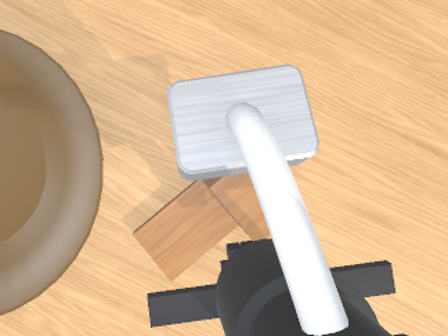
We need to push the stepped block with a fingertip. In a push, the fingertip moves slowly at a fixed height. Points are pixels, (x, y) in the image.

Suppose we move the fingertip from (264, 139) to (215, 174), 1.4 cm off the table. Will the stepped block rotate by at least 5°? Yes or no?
Yes
